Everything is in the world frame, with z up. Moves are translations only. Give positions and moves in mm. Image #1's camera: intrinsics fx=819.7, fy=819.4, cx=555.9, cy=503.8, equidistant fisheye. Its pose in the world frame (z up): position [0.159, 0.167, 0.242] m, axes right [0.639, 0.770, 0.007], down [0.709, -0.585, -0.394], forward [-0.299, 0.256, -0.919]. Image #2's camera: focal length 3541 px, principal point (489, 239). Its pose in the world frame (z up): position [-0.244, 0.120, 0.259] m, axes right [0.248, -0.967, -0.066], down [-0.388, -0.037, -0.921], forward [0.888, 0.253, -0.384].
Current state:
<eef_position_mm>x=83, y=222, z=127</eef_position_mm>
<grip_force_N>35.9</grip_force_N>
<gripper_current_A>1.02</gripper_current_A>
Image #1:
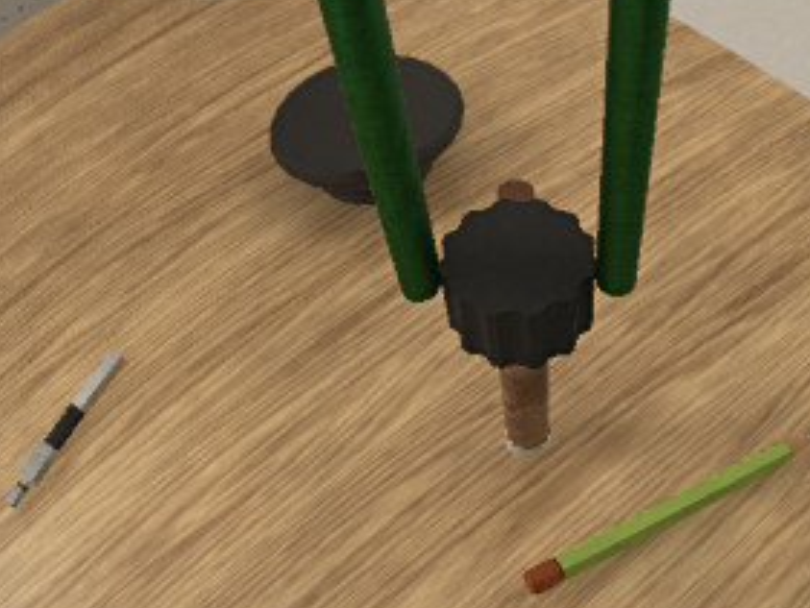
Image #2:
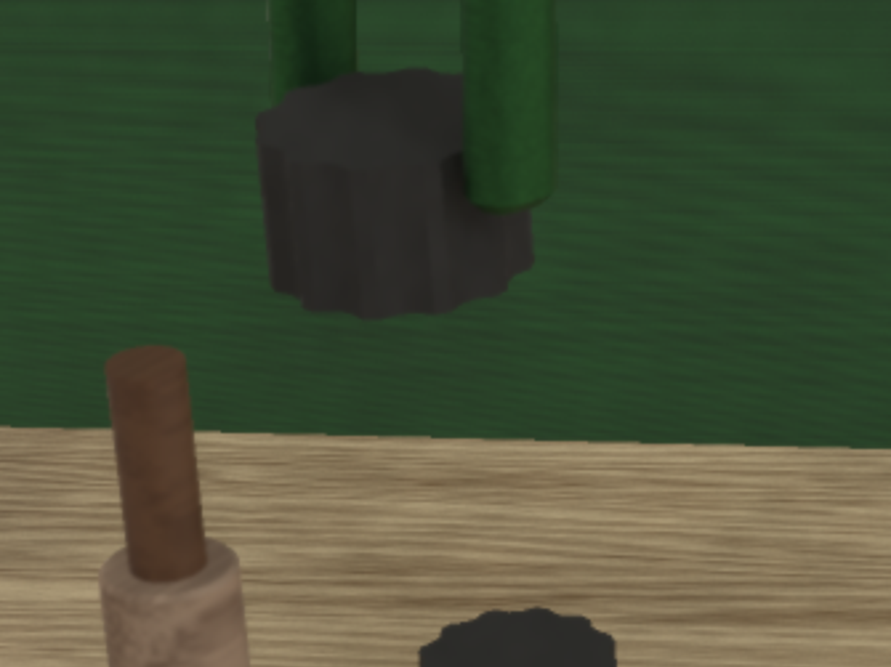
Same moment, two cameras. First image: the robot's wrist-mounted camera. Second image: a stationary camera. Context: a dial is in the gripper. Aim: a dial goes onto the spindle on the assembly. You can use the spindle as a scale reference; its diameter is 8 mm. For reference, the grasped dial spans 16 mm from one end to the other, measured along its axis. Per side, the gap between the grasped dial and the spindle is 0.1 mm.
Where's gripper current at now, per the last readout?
1.02 A
